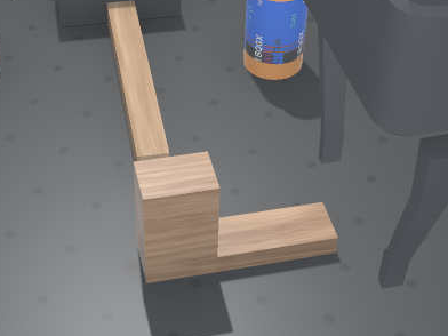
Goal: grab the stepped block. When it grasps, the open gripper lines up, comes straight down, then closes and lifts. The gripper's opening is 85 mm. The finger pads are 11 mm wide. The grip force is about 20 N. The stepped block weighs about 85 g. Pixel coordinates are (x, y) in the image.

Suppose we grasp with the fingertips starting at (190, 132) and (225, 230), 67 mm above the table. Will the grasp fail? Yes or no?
No
